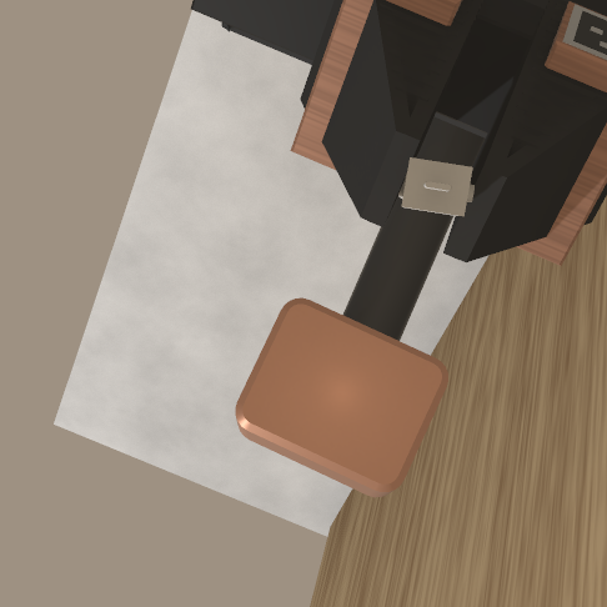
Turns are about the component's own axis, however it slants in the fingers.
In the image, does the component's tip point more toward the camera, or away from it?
toward

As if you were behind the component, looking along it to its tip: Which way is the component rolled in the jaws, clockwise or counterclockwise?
clockwise
